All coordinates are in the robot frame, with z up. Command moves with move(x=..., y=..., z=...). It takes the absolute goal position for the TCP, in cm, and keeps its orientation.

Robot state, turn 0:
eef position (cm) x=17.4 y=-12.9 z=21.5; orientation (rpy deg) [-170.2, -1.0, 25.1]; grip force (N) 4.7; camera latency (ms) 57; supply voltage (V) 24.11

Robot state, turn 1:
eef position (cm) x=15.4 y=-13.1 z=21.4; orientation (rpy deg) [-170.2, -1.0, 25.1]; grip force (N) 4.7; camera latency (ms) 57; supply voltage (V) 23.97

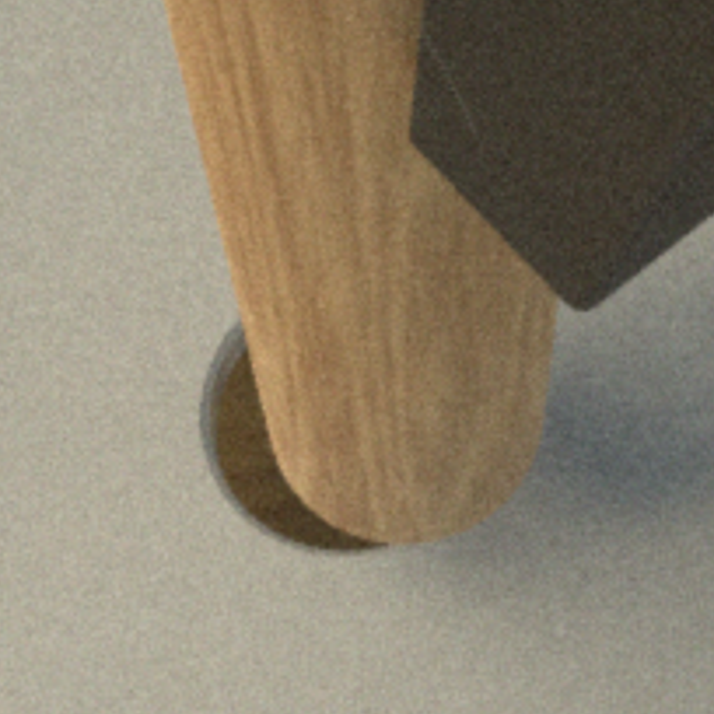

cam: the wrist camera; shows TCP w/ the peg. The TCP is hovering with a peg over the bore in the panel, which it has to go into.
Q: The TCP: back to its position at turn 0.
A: move(x=17.4, y=-12.9, z=21.5)
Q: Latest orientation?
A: [-170.2, -1.0, 25.1]
